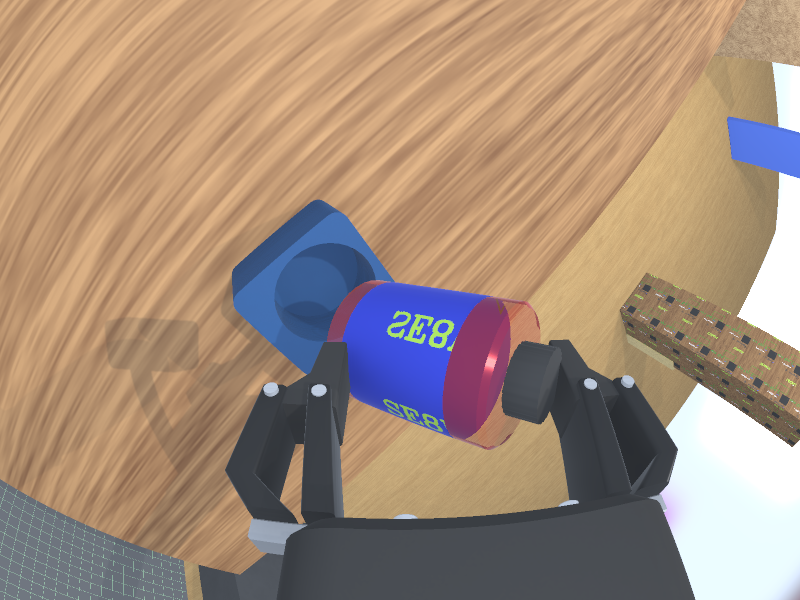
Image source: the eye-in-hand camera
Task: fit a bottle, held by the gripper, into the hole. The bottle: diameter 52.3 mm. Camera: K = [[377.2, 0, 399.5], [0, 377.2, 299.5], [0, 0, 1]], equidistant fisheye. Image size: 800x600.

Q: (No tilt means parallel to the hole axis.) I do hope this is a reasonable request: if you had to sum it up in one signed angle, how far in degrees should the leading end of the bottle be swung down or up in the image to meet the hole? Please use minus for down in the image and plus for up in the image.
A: +8°
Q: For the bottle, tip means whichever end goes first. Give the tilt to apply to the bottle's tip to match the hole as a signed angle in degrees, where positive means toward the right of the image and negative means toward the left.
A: +27°
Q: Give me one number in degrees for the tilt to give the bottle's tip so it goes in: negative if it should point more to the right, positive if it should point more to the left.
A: -27°
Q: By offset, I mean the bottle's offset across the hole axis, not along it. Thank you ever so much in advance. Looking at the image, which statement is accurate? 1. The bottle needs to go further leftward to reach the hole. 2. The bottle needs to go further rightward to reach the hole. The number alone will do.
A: 1
